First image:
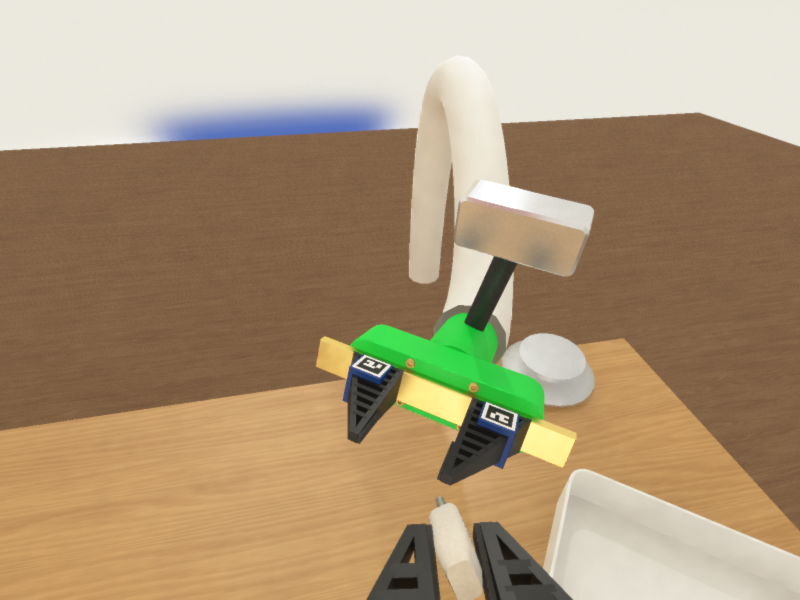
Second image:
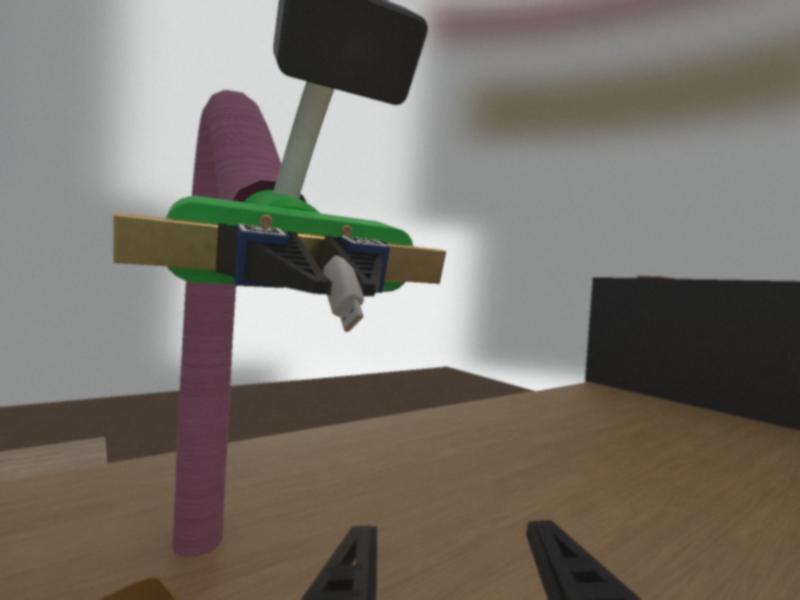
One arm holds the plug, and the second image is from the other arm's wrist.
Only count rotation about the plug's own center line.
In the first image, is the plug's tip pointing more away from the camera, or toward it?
away
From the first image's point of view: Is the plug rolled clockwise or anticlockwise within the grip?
anticlockwise
